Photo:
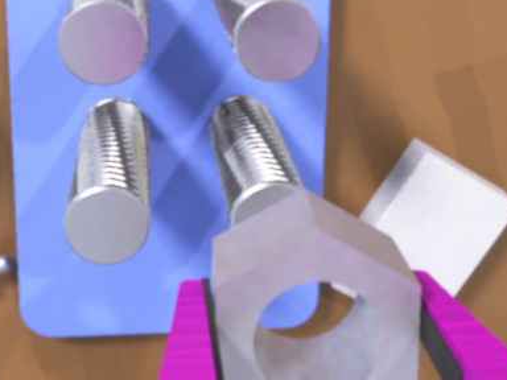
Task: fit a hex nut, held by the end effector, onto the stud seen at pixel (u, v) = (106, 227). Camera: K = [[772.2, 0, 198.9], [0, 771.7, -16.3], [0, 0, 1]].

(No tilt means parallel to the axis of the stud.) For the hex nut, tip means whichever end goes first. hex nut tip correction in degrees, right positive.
-2.3

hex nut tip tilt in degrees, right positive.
2.3

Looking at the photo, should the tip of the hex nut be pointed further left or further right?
It should be pointed further left.

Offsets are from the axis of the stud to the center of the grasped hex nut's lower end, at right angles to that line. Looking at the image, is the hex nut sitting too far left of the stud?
No

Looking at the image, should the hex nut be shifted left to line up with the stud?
Yes

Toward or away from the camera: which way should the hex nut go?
Away from the camera

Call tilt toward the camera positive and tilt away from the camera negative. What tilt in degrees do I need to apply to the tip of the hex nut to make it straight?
+3.9°

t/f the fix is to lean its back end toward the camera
false
